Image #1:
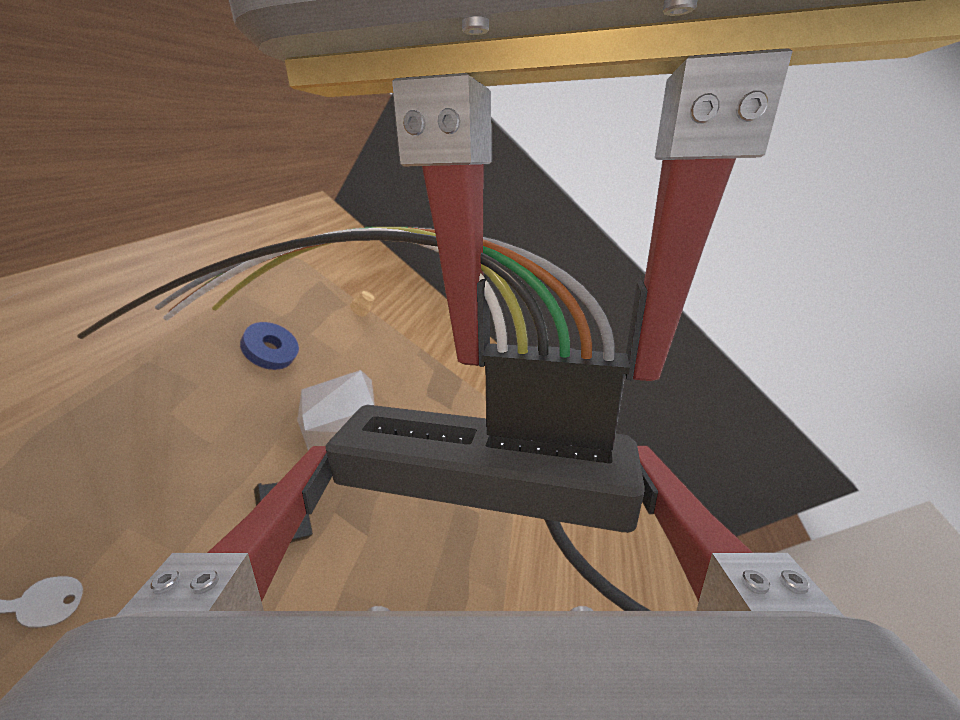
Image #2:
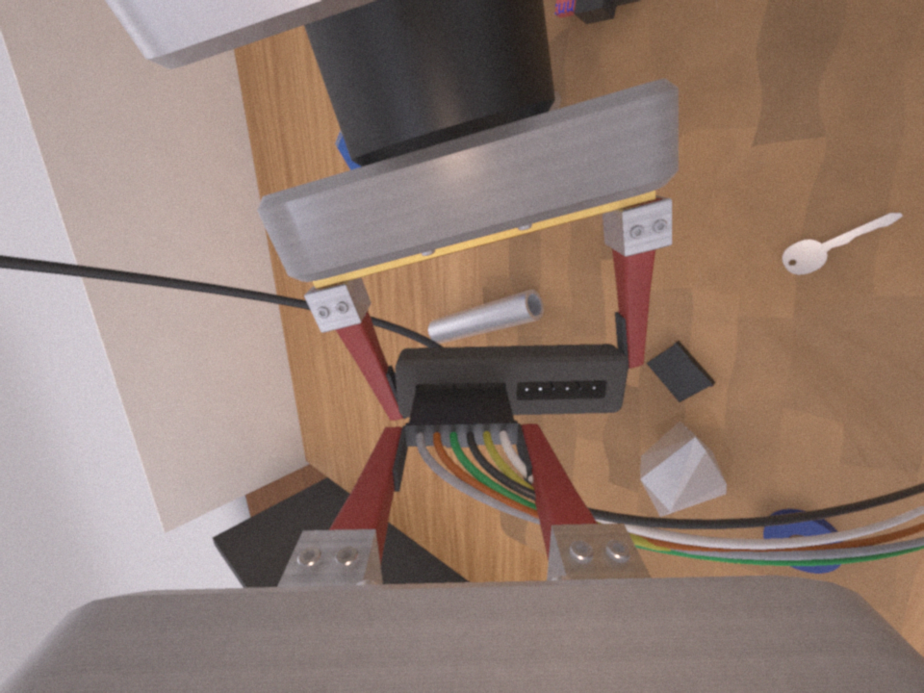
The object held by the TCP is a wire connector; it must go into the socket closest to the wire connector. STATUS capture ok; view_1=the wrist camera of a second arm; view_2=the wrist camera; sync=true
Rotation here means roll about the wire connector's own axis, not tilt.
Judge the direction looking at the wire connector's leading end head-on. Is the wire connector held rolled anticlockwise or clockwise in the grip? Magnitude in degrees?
0°

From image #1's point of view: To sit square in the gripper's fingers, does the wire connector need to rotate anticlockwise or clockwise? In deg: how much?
0°
